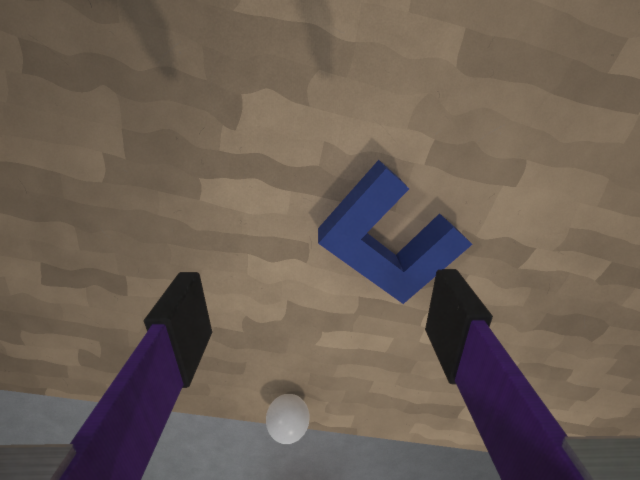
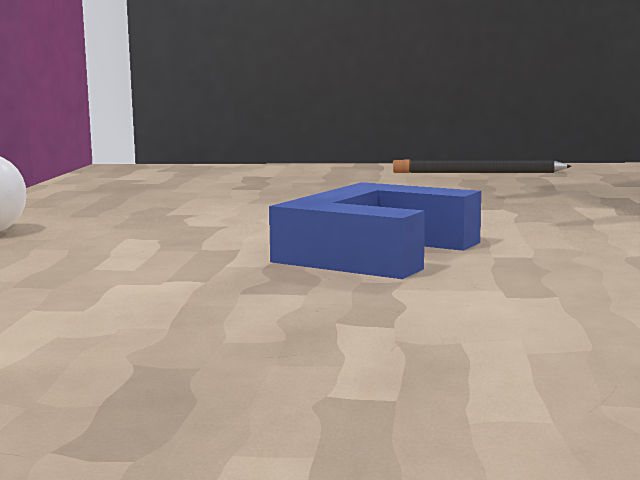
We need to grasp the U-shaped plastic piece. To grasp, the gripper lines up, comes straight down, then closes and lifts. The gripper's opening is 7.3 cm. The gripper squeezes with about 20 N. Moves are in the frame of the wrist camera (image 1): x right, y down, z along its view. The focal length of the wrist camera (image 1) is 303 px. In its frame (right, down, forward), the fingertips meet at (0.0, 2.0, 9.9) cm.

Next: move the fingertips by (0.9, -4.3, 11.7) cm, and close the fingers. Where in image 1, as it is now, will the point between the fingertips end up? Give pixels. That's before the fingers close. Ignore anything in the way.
(331, 208)

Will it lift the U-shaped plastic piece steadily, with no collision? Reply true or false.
false

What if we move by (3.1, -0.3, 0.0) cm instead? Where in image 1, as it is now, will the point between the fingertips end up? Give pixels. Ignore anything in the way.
(414, 294)

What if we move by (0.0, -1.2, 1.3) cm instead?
(318, 263)
